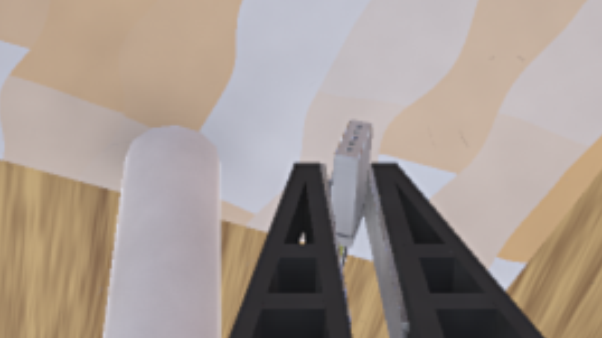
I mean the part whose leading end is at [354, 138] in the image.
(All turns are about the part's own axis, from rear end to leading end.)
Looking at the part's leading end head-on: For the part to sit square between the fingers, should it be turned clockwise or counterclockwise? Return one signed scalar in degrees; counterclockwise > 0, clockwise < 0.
19.8
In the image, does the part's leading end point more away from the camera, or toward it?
toward
